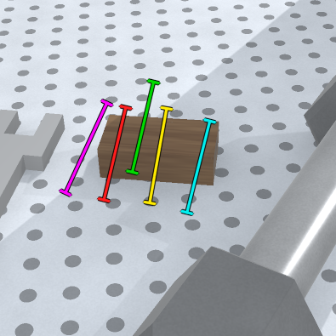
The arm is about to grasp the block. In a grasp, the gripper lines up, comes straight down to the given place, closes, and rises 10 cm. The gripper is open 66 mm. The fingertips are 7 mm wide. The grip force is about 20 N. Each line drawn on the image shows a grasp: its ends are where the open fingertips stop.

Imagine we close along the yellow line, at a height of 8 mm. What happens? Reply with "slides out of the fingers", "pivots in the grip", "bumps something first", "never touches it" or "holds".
holds
